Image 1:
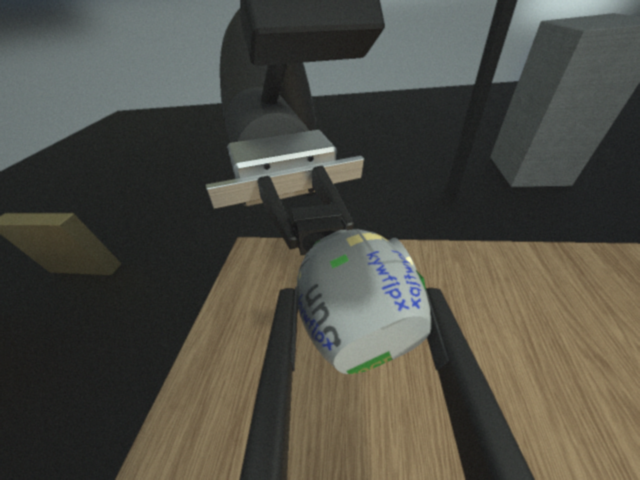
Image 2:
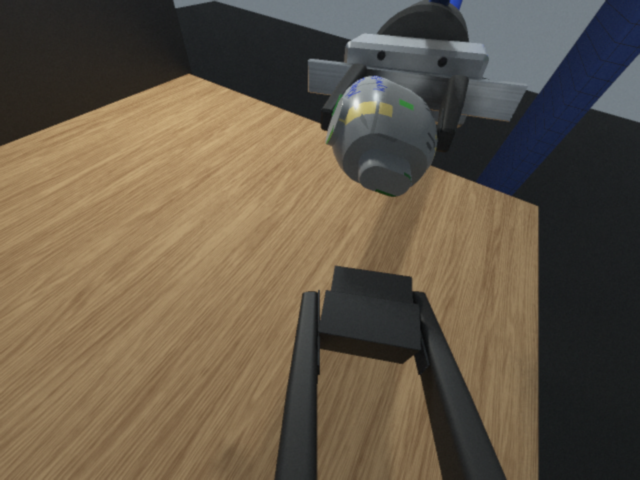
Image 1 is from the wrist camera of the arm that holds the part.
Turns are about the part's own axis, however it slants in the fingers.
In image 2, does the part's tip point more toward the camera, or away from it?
toward
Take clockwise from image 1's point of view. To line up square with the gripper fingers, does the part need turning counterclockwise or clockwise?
clockwise
